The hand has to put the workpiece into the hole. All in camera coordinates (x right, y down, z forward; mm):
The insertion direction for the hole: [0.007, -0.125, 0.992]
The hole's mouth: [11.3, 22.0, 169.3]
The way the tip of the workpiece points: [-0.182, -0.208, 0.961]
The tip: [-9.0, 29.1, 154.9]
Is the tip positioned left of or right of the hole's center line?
Left

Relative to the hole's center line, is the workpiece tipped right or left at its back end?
Right

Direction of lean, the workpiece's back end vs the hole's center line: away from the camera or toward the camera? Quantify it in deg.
Away, 5 degrees

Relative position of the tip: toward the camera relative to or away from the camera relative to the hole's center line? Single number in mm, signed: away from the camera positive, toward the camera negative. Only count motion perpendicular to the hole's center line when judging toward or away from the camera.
5.2
